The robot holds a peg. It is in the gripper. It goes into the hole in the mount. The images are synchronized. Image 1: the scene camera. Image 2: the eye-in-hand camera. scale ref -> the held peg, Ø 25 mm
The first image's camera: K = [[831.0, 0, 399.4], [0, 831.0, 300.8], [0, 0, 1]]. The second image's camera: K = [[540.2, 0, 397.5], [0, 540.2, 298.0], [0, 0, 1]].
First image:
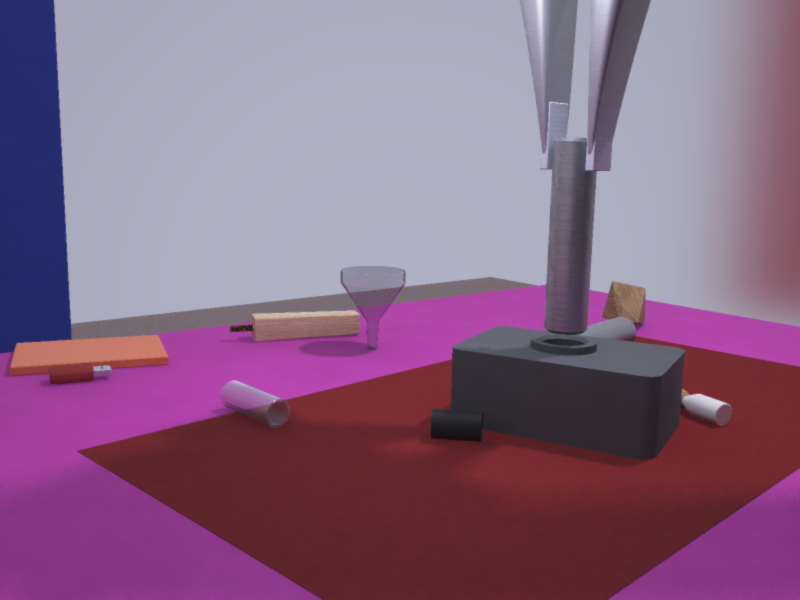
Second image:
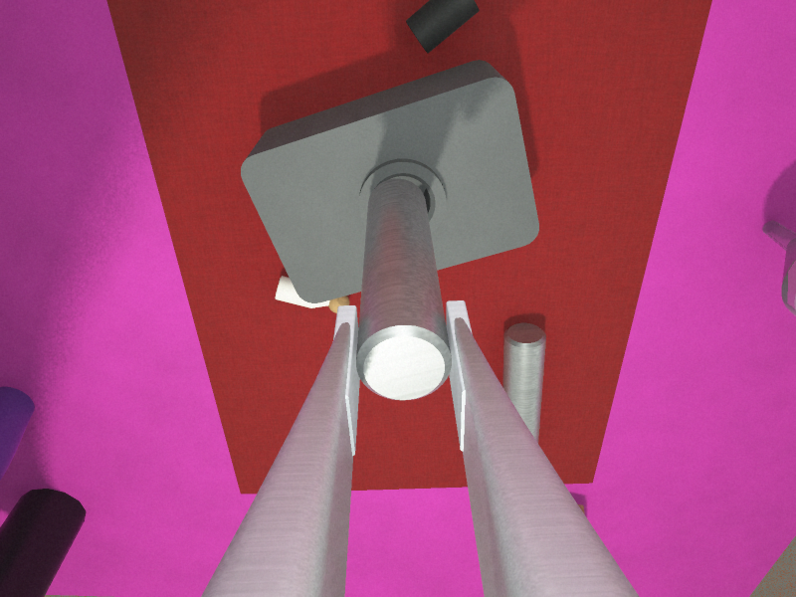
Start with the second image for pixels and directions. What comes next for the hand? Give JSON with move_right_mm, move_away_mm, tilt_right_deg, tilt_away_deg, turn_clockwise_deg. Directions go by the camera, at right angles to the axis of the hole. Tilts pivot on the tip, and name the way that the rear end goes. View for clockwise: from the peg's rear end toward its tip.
{"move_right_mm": 2.5, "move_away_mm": 2.8, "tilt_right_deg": 0, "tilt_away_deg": 0, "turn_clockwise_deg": 0}
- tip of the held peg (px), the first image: (565, 331)
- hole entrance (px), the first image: (563, 340)
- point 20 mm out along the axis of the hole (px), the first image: (565, 307)
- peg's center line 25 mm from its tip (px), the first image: (567, 289)
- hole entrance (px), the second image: (402, 205)
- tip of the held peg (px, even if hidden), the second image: (396, 204)
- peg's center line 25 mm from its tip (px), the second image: (398, 228)
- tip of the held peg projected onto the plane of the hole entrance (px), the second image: (396, 199)
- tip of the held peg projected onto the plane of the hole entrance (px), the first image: (564, 341)
